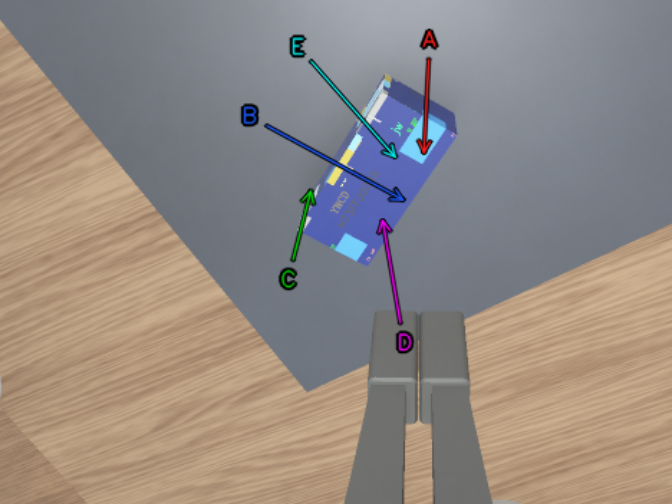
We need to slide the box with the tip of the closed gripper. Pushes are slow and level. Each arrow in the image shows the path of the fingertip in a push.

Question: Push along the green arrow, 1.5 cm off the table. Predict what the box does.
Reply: It slides, and turns clockwise by about 15° (seen from above).
